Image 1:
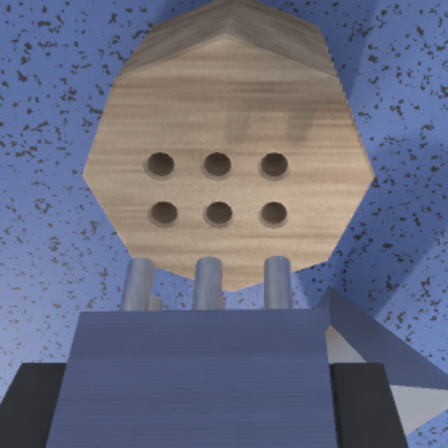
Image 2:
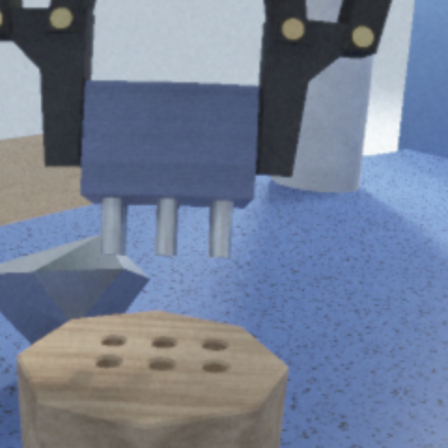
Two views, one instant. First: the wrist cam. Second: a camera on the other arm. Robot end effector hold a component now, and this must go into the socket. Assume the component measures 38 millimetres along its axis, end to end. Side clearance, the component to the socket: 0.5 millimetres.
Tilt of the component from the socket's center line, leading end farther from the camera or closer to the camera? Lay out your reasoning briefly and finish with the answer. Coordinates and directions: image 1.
Leading end at (211, 283)
20 mm back along its center line: (204, 395)
If it were straight, that would be at (199, 371)
The difference has a component of 28.3 px farther from the camera
At about 4.75 px/mm, that's 28.3 / 4.75 = 6.0 mm
Its tail end leans asin(6.0 / 20) = 17° that way, so its leading end points closer to the camera
Final answer: Closer

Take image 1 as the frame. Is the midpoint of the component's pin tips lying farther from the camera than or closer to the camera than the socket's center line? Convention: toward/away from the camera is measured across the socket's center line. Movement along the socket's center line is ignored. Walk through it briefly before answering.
Image 1: leading end at (211, 283), socket at (218, 190)
Image 2: leading end at (166, 255), socket at (162, 352)
Let g be the gap along the axis, d the offset away from image 1's camera, and s the offset to the right in image 1
s ≈ 1.2 mm
In image 1 it looks 16.9 mm out along the axis: 0.52 g + 0.85 d - 0.01 s = 16.9
In image 2 it looks 22.1 mm out along the axis: 0.91 g + 0.4 d + 0.07 s = 22.1
Solving: g = 21.1 mm, d = 7.0 mm
Final answer: Farther

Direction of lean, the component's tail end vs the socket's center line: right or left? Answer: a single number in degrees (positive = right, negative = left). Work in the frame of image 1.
3

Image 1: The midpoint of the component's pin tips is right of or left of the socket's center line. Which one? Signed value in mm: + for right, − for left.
1.2
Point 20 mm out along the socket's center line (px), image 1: (209, 248)
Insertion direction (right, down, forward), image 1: [0.00, -0.38, 0.92]
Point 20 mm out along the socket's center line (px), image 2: (165, 269)
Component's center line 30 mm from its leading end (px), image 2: (171, 126)
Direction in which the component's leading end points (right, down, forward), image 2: [-0.04, 0.98, 0.20]
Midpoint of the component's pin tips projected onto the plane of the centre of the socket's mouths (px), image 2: (162, 340)
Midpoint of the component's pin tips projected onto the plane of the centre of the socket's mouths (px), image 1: (219, 218)
